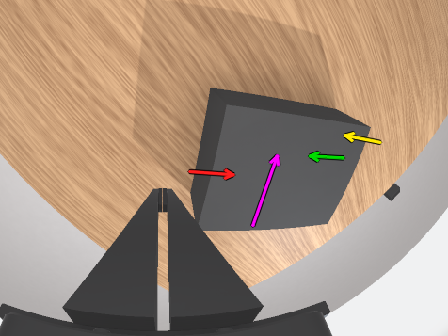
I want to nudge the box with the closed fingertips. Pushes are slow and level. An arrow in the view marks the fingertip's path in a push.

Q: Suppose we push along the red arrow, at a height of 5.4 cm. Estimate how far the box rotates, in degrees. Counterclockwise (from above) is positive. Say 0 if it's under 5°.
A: 0
